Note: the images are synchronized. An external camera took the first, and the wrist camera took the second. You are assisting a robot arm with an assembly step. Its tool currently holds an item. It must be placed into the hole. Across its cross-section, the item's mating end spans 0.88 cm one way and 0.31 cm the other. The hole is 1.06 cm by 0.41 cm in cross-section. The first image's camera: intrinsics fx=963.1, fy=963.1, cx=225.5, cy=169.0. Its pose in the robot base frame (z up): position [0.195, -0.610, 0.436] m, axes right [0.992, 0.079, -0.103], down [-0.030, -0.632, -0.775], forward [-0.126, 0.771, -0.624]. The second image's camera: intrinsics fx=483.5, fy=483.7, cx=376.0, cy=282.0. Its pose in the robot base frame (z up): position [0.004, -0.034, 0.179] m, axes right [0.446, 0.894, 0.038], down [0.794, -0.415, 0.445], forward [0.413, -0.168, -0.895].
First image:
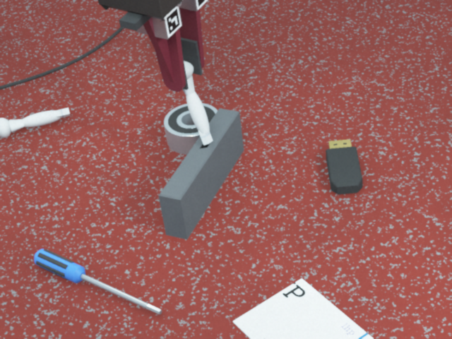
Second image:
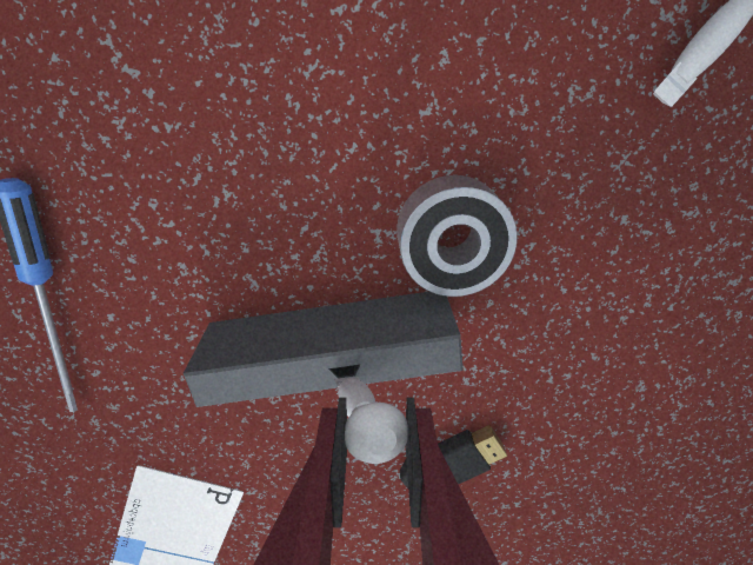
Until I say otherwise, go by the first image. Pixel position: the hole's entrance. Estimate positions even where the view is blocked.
[205, 144]
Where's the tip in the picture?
[209, 142]
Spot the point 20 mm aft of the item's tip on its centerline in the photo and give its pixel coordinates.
[199, 115]
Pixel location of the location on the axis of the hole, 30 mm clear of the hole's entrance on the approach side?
[200, 108]
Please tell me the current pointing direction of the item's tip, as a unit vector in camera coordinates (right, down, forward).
[0.34, 0.90, 0.27]
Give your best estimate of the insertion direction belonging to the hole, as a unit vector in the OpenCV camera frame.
[0.10, 0.77, 0.62]
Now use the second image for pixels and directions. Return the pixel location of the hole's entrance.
[345, 371]
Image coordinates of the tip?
[346, 381]
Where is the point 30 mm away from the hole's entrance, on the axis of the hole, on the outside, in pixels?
[343, 431]
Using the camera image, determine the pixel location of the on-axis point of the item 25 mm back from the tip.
[357, 401]
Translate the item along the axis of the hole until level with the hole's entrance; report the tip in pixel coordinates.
[346, 378]
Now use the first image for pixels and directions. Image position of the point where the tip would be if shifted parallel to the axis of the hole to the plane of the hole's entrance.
[209, 145]
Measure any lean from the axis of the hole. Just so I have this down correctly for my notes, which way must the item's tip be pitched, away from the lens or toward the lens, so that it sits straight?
Away
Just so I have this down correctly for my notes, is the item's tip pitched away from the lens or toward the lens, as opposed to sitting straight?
Toward
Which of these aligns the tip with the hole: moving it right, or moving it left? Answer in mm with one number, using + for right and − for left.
-2.3
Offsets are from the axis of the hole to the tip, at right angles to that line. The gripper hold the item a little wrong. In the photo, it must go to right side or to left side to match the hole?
Left side
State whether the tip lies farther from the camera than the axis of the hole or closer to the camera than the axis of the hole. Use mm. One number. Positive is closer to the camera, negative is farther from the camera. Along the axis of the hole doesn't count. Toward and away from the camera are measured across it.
1.5
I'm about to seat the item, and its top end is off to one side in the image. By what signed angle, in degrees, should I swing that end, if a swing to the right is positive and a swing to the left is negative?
12°
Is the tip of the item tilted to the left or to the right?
The tip is tilted to the right.
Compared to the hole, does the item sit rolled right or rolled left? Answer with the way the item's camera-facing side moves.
Left
